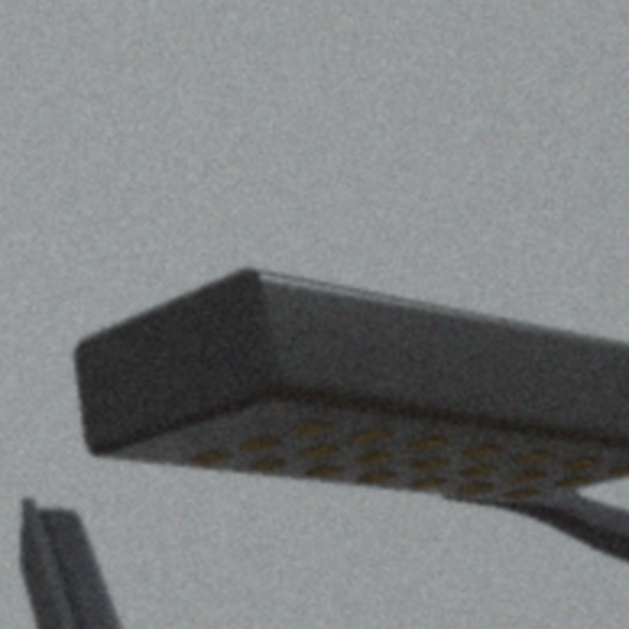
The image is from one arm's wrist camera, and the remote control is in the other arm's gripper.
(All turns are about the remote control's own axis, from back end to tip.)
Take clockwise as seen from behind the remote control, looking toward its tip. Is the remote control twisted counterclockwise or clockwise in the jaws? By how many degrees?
10 degrees counterclockwise
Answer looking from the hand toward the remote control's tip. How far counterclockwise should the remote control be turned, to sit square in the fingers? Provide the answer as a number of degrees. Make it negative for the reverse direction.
-10
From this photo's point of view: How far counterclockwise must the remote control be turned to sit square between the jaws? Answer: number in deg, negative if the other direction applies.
10
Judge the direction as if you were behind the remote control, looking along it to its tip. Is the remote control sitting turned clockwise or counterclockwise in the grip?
counterclockwise
